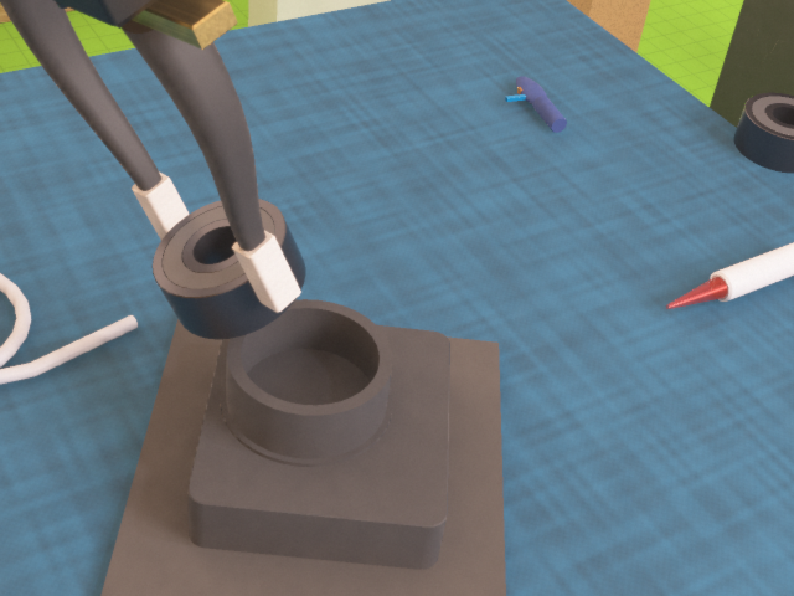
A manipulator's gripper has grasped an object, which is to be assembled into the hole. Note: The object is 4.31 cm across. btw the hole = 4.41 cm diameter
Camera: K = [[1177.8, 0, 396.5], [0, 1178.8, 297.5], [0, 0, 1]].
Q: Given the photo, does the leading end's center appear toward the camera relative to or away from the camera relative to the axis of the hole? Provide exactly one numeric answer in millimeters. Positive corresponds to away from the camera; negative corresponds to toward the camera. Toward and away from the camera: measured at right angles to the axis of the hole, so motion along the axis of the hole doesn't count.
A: 12
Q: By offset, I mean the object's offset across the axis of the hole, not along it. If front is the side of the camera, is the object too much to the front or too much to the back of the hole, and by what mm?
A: Too much to the back, 12 mm.
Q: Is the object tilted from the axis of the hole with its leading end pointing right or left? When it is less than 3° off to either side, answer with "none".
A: Right
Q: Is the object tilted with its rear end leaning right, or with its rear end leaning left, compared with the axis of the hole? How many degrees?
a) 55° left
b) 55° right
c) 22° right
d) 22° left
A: d
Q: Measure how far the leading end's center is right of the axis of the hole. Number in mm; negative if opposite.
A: -23
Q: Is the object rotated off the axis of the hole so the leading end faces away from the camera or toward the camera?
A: Away
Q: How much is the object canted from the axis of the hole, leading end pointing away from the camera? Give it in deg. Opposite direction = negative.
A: 4
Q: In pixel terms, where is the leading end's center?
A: (240, 287)
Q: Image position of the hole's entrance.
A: (310, 354)
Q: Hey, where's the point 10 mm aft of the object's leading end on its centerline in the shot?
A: (228, 265)
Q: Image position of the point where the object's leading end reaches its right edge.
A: (305, 272)
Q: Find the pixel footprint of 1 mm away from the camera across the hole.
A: 2.2
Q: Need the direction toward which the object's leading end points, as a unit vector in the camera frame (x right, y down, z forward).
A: [0.27, 0.67, 0.69]
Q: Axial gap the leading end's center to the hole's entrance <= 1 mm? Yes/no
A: No
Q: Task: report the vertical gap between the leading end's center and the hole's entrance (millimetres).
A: 17
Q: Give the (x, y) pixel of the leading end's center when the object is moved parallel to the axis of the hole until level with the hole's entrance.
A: (239, 326)
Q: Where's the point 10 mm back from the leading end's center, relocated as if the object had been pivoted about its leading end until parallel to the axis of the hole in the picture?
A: (241, 262)
